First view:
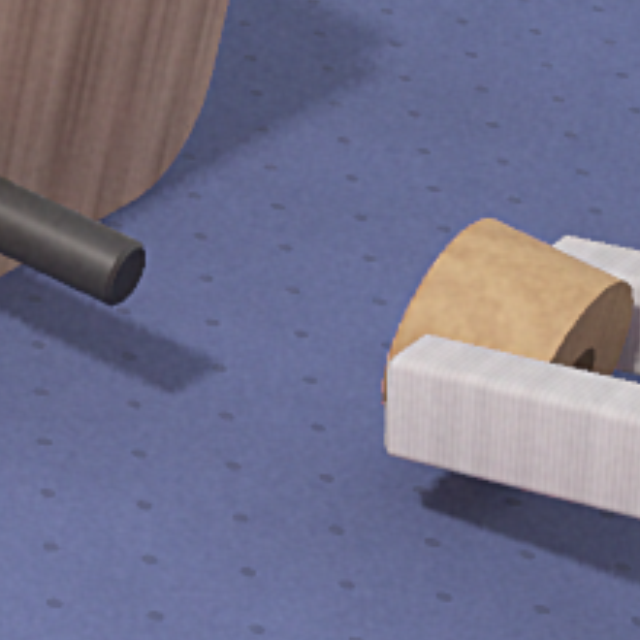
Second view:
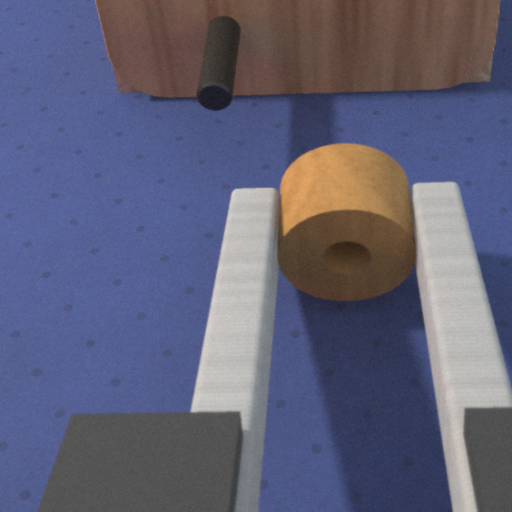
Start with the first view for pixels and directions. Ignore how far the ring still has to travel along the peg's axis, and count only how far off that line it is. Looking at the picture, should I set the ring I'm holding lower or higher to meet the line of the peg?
lower
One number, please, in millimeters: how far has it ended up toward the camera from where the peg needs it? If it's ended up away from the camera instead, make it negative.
-20.8 mm
